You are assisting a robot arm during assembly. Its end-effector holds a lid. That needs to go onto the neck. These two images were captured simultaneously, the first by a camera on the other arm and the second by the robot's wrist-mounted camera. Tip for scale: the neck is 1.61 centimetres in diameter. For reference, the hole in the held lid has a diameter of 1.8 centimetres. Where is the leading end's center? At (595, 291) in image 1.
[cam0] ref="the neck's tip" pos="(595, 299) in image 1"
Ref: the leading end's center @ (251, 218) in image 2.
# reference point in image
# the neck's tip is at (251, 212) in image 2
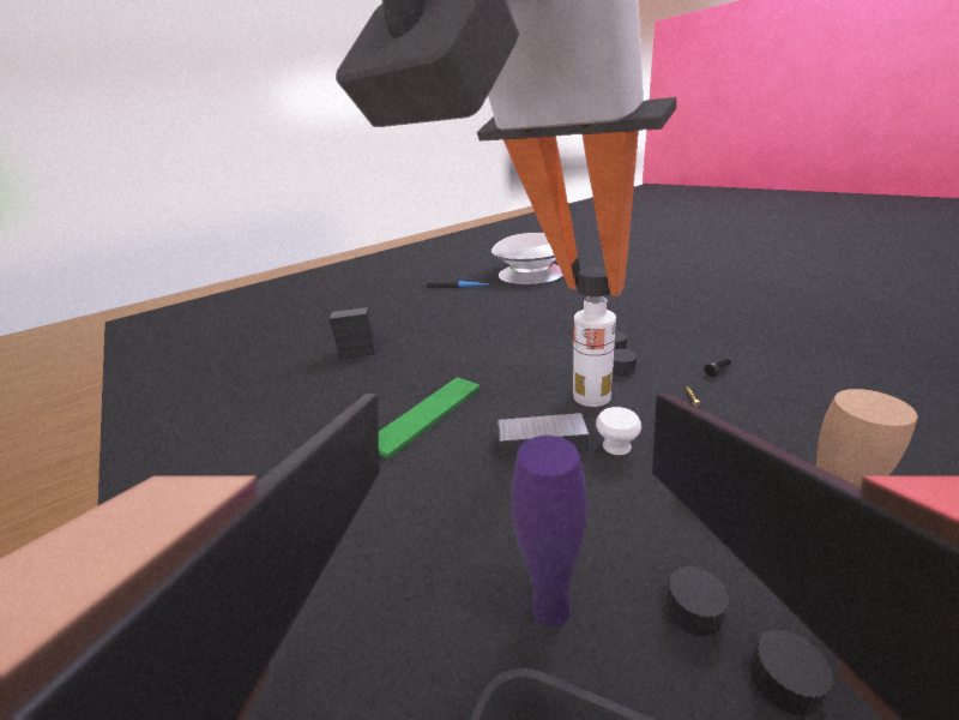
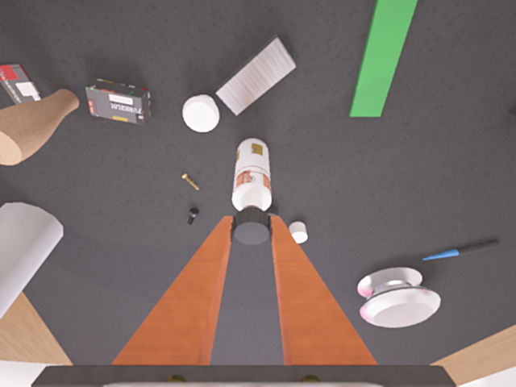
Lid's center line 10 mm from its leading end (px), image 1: (595, 277)
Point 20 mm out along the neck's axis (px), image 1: (596, 272)
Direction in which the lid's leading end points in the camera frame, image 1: [0.08, 0.88, 0.47]
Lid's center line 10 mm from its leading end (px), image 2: (251, 229)
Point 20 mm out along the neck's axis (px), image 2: (251, 233)
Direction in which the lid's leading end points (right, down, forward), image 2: [0.00, -0.65, 0.76]
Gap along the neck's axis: 6 mm
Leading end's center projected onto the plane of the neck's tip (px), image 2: (252, 212)
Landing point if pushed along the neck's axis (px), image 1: (595, 299)
